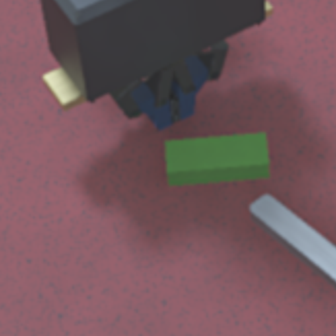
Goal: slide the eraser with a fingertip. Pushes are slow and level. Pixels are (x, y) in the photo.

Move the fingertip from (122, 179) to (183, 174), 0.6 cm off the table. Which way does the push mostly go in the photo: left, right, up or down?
right

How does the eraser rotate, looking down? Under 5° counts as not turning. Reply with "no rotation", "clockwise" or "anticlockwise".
anticlockwise
